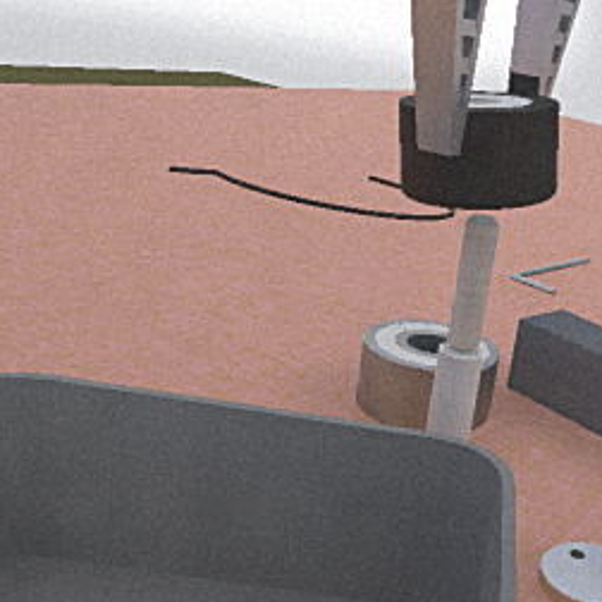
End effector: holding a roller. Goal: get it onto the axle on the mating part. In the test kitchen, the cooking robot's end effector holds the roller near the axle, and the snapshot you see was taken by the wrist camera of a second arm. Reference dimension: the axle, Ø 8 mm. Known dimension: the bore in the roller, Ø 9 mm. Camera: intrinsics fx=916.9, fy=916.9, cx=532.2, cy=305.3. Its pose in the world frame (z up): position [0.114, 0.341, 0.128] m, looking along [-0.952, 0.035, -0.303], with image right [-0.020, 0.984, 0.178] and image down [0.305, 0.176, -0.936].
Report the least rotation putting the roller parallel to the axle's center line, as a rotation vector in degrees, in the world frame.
[-9, -2, 0]
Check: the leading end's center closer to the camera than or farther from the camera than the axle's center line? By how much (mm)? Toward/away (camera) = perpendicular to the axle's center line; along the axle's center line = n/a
Hard to tell from this view: somewhere between 4.0 mm closer and 7.0 mm farther. A closer look or another angle would help.
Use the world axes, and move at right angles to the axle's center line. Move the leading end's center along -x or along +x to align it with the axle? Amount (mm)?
Can't tell exactly from this view: somewhere between 2.0 mm -x and 8.0 mm +x. A closer look or another angle would help.
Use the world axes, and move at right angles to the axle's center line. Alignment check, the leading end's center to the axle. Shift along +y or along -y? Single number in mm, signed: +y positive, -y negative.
2.0
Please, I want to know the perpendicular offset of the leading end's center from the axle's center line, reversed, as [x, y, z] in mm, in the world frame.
[-0.1, 2.0, 0.0]
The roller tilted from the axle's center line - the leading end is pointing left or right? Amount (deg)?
9° right
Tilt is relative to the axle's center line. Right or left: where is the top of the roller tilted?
left
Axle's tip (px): [484, 216]
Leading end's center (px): [479, 192]
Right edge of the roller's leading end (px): [556, 193]
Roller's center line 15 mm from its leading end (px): [479, 125]
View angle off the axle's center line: 77°
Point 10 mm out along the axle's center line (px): [491, 174]
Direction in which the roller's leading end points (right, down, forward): [-0.02, 0.94, 0.34]
